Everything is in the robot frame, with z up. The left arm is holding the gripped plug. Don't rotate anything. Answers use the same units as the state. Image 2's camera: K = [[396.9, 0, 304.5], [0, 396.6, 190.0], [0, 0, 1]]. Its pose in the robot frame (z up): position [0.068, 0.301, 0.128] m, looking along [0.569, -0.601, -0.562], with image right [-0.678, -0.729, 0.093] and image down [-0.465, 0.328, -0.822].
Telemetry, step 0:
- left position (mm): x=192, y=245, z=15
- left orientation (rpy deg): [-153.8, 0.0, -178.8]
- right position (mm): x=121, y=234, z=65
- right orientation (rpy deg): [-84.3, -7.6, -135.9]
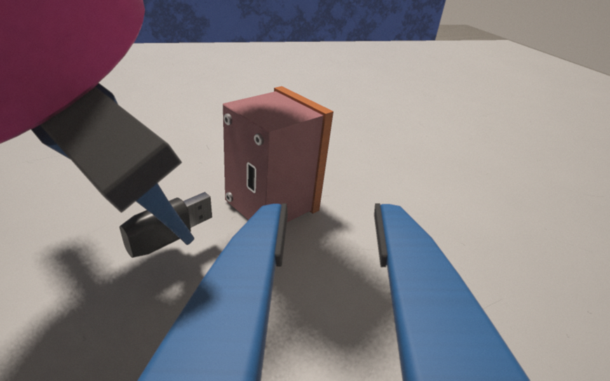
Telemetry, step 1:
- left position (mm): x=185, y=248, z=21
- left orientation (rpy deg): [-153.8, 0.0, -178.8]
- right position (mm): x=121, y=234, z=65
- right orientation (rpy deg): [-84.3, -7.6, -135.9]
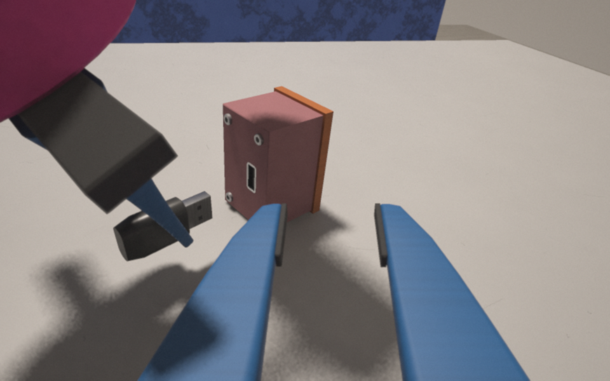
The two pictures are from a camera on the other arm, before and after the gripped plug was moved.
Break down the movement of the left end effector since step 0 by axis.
x=-7, y=3, z=6
